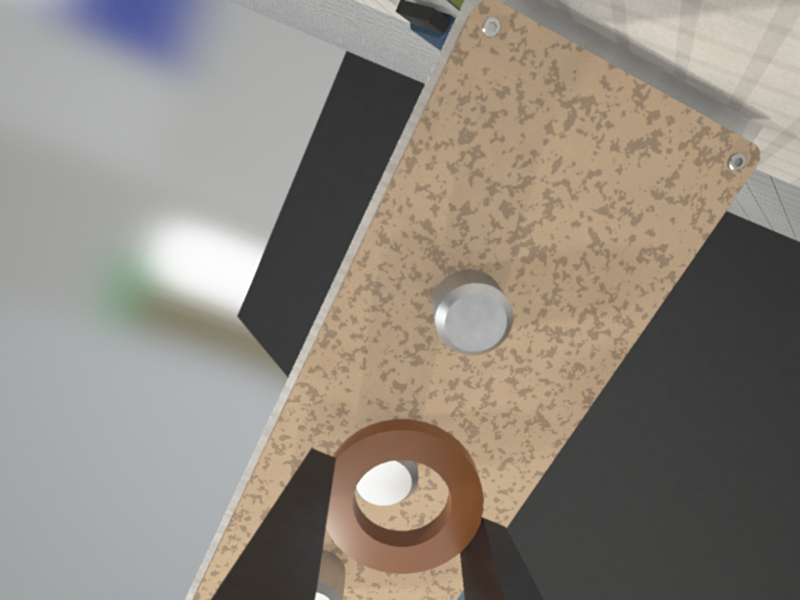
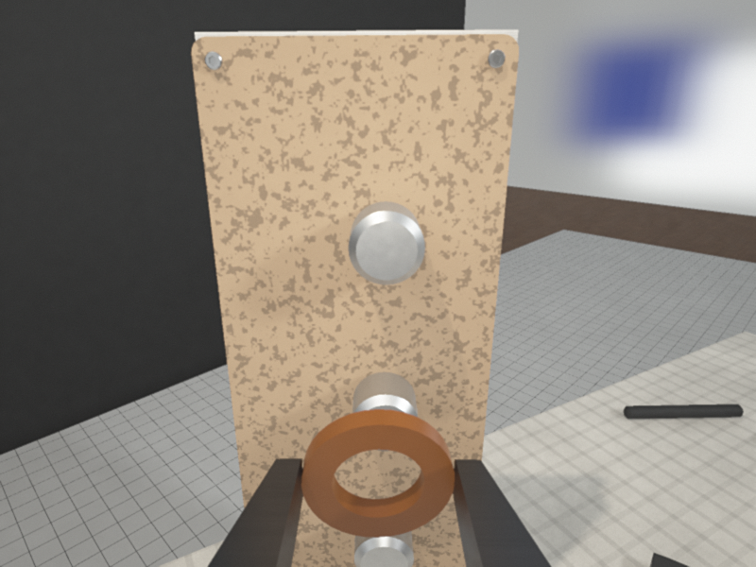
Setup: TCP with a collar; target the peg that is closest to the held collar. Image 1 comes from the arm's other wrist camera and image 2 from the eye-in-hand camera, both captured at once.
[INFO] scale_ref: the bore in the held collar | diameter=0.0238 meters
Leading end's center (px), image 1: (401, 489)
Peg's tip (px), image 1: (383, 482)
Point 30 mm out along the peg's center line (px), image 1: (381, 574)
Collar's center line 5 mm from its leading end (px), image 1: (402, 502)
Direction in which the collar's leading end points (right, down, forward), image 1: [0.01, -0.23, 0.97]
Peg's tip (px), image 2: (385, 428)
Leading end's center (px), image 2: (377, 466)
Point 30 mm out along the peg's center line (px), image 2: (388, 512)
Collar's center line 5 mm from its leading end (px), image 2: (378, 481)
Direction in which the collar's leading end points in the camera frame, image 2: [-0.03, -0.42, 0.91]
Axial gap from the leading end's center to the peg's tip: 0.0085 m
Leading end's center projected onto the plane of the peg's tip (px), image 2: (377, 446)
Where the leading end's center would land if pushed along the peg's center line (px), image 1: (401, 468)
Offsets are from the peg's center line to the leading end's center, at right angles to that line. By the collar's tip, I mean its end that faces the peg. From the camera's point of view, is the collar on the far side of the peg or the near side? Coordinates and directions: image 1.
The near side
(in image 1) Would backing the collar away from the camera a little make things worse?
No
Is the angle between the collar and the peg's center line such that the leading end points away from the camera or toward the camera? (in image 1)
Away
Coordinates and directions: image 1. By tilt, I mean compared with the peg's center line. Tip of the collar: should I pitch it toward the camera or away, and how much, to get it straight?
Toward, 5.4°
